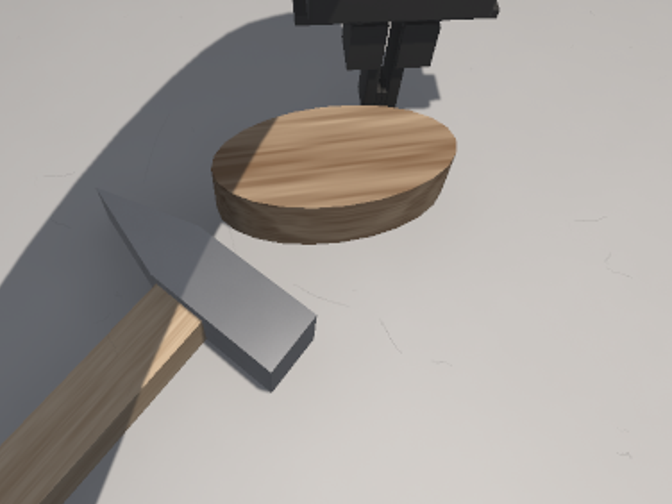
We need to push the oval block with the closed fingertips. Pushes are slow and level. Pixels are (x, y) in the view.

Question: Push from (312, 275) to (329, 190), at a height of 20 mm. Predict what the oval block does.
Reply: It slides along with almost no turn.

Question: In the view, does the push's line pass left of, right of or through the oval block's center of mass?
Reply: Through it

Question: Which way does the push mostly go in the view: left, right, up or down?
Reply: up
